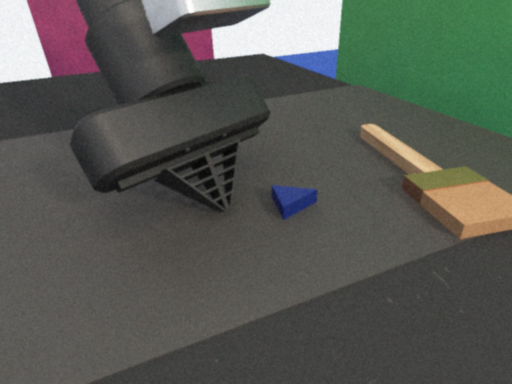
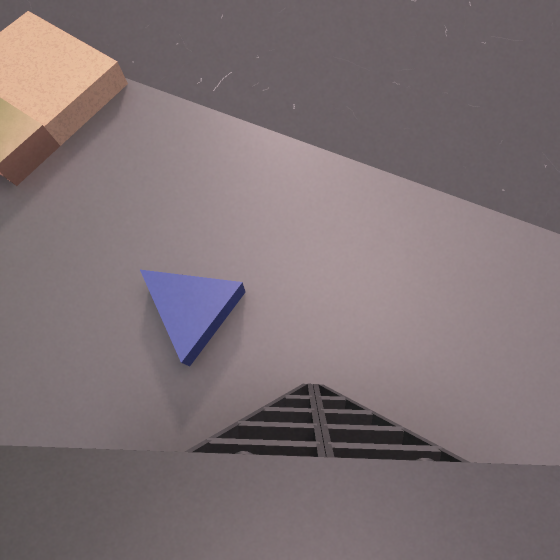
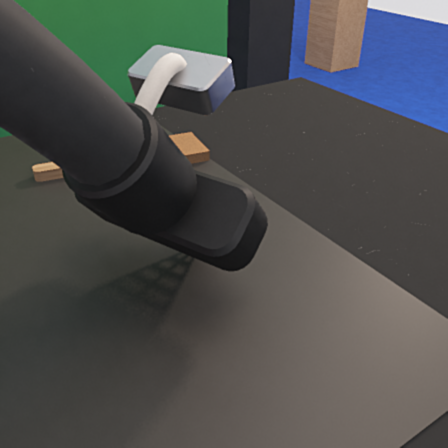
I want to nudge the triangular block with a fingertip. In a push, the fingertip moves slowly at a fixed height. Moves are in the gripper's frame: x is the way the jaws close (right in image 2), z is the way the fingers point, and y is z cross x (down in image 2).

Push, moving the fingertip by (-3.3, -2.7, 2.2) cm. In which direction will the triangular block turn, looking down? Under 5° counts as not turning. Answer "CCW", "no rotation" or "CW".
CCW
